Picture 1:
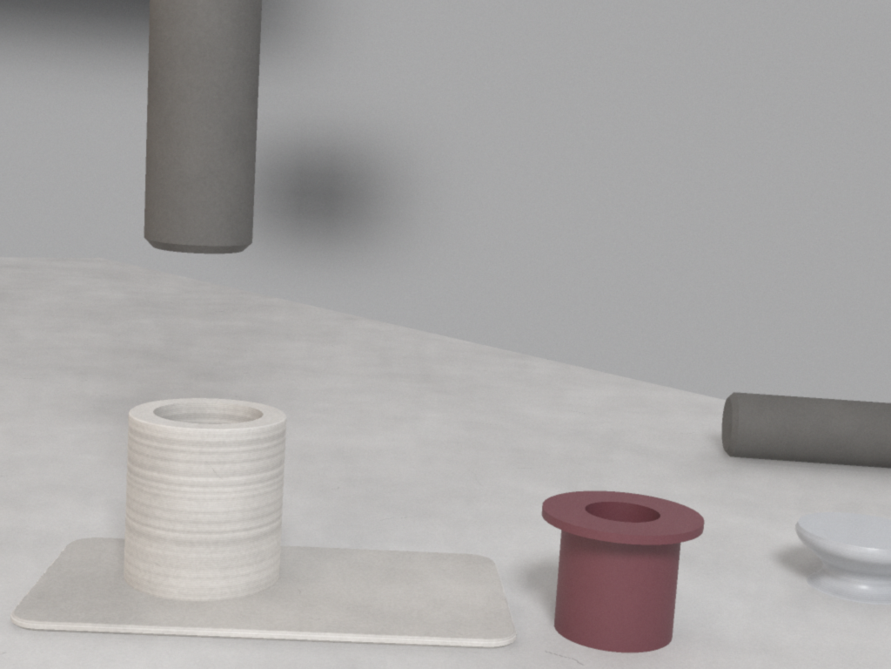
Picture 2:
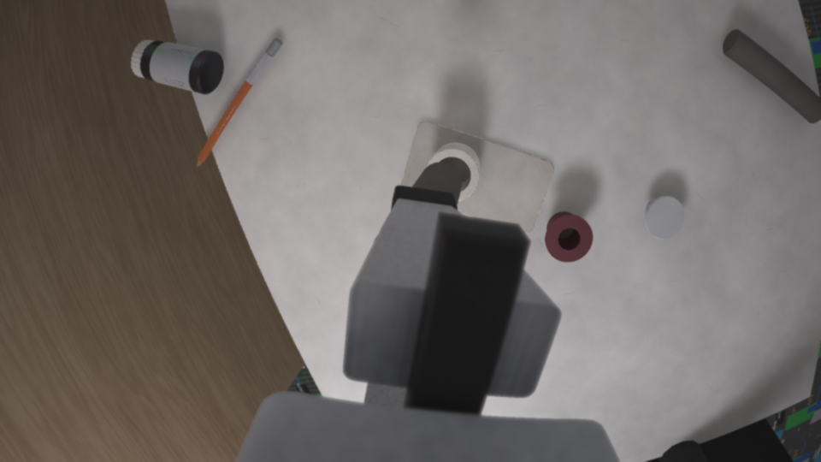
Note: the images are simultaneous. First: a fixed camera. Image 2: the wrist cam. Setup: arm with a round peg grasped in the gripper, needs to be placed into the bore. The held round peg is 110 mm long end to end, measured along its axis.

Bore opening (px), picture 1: (208, 412)
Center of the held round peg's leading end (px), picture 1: (198, 248)
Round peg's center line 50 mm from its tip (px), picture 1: (205, 25)
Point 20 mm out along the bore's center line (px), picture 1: (211, 327)
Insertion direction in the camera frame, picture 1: [-0.06, 0.99, 0.13]
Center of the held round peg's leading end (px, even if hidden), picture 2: (441, 181)
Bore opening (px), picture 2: (452, 175)
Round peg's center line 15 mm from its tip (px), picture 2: (438, 188)
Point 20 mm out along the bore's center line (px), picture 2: (449, 181)
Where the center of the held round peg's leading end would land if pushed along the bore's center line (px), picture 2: (447, 170)
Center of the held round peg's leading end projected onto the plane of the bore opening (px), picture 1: (192, 410)

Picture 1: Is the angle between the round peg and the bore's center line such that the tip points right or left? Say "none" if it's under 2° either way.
none

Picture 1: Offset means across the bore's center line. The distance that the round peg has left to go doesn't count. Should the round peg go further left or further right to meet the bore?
right

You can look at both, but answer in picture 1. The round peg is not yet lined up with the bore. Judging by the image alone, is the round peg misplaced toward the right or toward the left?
Toward the left

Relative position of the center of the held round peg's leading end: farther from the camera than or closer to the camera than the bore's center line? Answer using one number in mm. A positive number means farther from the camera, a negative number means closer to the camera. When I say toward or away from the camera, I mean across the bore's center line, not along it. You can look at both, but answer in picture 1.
2.5

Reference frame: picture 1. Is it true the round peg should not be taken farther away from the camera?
Yes

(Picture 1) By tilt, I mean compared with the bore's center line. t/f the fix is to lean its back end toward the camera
false
